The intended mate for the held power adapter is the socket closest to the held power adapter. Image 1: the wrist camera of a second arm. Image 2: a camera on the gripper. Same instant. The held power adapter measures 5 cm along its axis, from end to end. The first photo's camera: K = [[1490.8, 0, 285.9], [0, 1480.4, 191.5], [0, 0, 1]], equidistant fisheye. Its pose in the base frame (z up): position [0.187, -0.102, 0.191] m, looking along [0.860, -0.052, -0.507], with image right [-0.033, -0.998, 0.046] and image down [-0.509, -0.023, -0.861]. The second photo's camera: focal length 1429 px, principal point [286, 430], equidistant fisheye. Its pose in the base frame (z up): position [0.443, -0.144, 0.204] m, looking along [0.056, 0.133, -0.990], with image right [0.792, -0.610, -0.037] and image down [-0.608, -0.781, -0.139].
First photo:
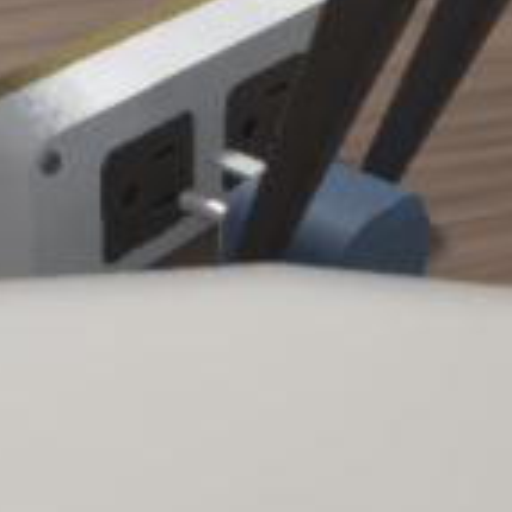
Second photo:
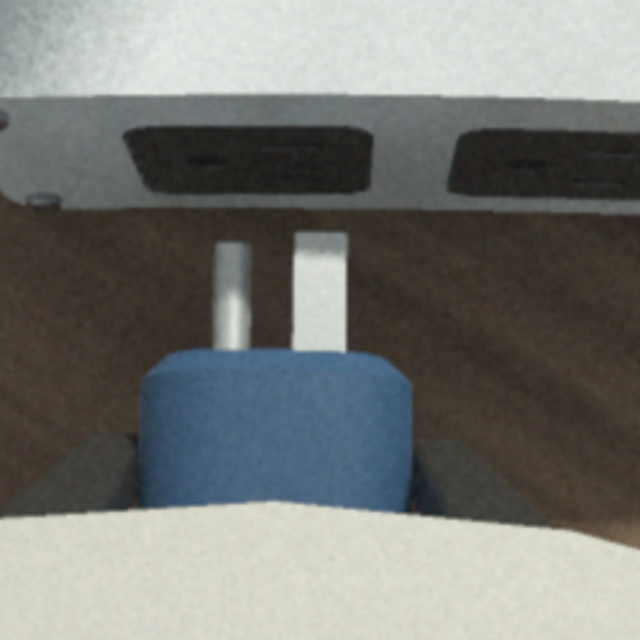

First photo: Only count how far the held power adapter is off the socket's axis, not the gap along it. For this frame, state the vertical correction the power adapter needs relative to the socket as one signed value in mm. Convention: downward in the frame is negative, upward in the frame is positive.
-4 mm
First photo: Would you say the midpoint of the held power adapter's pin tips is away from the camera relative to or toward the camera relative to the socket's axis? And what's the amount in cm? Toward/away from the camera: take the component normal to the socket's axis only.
0.2 cm away
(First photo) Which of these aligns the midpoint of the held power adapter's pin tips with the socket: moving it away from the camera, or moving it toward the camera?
Toward
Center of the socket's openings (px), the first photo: [149, 187]
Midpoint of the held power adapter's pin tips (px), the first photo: [202, 190]
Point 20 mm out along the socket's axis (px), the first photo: [219, 218]
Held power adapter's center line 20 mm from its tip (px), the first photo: [275, 221]
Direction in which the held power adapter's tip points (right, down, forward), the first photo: [-0.80, -0.33, 0.50]
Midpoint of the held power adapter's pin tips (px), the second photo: [279, 244]
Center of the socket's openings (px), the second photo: [252, 163]
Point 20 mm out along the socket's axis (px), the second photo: [248, 310]
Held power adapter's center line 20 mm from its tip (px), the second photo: [276, 398]
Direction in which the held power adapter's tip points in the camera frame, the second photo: [0.02, -0.99, 0.14]
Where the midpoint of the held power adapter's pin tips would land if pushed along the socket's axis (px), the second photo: [280, 157]
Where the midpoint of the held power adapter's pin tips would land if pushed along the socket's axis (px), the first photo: [161, 172]
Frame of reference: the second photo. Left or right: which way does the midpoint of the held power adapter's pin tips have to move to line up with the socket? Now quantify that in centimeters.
0.4 cm left
